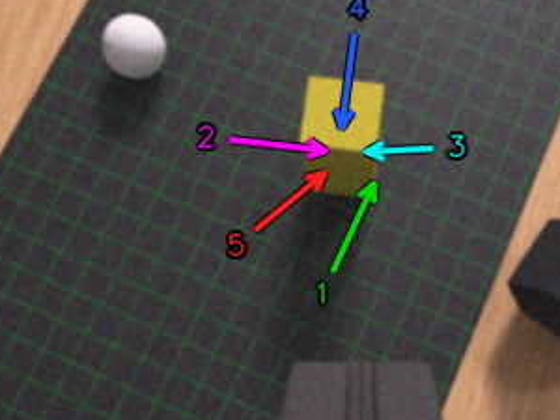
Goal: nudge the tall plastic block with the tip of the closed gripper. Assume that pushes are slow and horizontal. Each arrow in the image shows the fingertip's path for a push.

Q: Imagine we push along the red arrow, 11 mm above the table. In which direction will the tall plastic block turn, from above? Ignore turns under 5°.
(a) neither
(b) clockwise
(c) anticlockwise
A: a
